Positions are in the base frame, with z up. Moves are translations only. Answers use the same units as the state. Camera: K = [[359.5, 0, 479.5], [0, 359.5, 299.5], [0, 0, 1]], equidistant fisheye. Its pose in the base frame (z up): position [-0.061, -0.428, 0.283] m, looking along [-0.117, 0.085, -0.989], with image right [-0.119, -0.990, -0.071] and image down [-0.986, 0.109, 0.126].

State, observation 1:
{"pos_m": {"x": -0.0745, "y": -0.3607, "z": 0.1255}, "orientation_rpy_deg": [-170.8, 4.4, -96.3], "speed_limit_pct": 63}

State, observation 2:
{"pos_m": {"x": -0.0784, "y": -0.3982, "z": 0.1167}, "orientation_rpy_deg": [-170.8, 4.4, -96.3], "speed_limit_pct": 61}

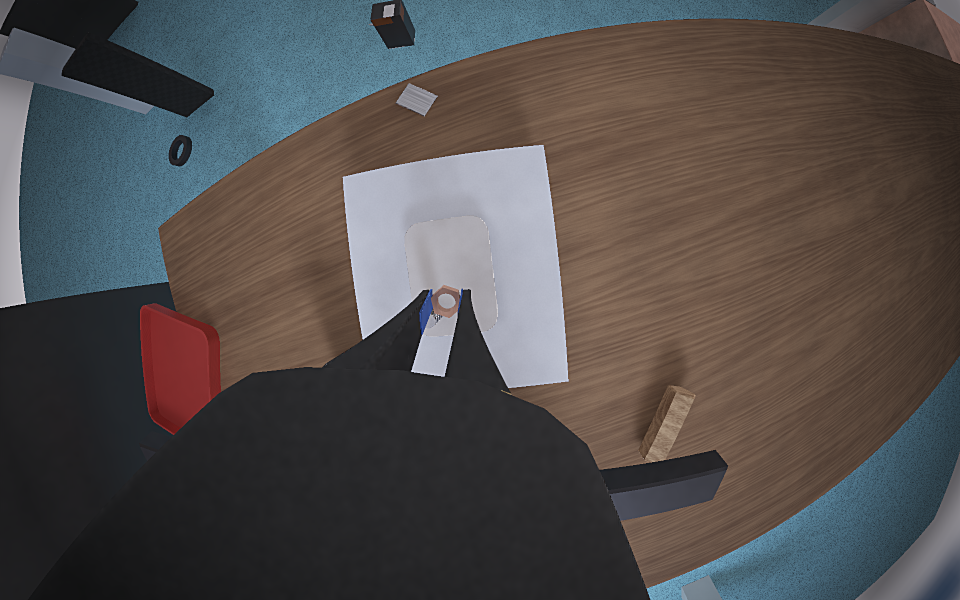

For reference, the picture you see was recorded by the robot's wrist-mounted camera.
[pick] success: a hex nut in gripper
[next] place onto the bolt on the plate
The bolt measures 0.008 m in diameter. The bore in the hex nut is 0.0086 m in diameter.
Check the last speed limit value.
61%
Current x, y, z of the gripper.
{"x": -0.0784, "y": -0.3982, "z": 0.1167}
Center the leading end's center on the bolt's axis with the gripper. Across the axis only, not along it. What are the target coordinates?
{"x": -0.0882, "y": -0.3865, "z": 0.1167}
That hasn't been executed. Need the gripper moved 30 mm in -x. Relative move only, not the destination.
{"x": -0.0300, "y": 0.0000, "z": 0.0000}
